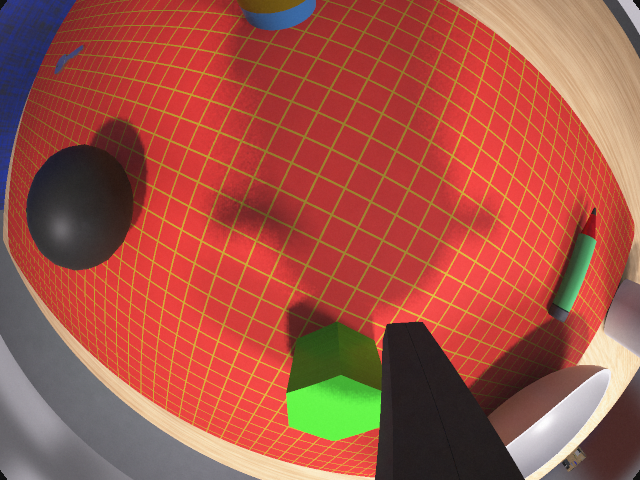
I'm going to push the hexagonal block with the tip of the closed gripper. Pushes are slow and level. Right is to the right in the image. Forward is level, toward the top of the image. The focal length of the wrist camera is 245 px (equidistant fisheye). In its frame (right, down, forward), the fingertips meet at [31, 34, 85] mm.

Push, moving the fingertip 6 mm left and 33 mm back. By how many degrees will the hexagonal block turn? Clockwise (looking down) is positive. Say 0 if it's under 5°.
25

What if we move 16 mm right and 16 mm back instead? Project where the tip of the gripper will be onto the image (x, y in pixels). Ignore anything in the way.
[430, 358]

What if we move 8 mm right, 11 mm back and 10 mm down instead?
[409, 337]

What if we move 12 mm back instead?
[397, 353]

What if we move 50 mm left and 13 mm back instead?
[270, 355]

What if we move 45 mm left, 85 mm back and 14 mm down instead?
[296, 428]
